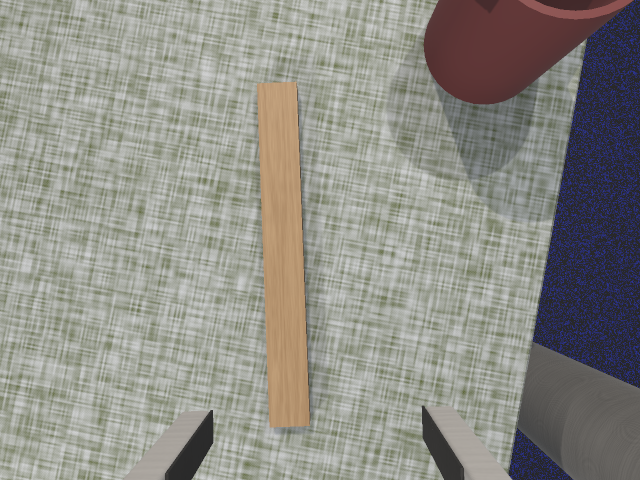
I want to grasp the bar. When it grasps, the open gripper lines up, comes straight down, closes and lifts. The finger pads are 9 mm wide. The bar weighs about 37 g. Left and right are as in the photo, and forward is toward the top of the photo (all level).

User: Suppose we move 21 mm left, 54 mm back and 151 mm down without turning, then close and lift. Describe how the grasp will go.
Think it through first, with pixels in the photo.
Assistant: Open fingertips: (239, 418) and (334, 416)
Their height above the table: 5 mm
Way in: clear.
The fingers overlap it by 7 mm from their tips.
Width at the pads: 23 mm
Once gripped, the pads press on it head-on.
Weight: about 37 g
Center of mass: (284, 252), 103 mm horizontally from the middle of where it's gripped
The pads can hold that.
Answer: It's held firmly, and lifts cleanly.

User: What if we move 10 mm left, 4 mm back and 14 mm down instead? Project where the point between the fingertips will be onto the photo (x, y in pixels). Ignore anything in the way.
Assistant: (285, 420)

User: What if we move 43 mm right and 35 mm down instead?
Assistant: (439, 386)
